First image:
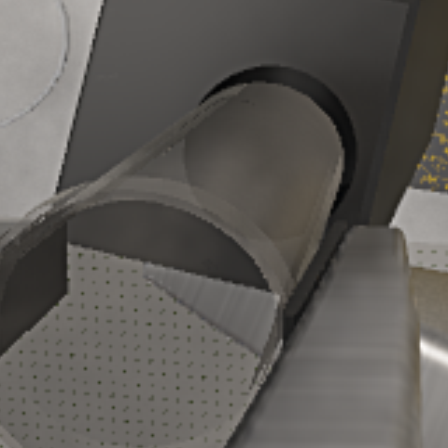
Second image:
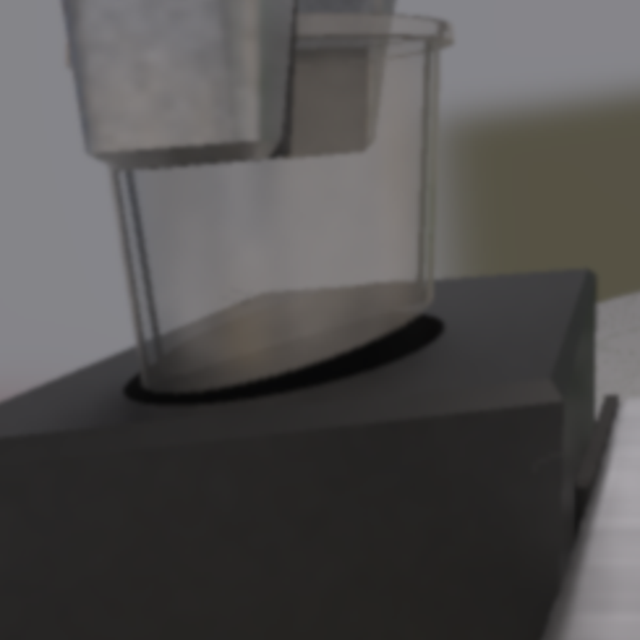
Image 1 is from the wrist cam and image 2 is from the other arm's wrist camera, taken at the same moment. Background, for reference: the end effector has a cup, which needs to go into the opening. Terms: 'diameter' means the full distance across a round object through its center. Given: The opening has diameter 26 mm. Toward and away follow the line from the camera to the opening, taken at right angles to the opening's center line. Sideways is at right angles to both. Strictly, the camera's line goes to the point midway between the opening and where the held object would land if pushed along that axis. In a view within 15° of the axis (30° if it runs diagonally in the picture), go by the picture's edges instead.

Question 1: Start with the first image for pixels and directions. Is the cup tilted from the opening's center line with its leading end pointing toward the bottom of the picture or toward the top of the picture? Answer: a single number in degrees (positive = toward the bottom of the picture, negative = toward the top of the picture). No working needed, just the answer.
-7
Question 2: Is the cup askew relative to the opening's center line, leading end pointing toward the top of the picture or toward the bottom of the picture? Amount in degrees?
7° up
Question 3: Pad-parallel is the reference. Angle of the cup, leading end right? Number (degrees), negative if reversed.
-3
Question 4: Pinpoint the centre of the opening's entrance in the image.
(270, 152)
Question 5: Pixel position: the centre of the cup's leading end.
(261, 159)
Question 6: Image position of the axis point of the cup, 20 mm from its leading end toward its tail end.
(186, 261)
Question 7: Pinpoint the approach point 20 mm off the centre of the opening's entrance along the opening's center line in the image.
(190, 230)
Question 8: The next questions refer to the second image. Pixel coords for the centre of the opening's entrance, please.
(304, 348)
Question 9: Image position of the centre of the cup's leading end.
(305, 329)
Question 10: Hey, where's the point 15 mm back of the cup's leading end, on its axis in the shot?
(297, 183)
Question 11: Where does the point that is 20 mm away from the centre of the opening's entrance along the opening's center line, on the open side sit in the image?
(324, 149)
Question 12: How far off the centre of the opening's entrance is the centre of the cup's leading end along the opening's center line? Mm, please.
1.7 mm
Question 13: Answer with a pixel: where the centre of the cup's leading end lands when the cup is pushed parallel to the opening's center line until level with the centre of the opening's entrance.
(303, 347)
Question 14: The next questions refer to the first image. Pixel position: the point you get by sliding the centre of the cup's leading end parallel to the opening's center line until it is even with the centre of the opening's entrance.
(267, 154)
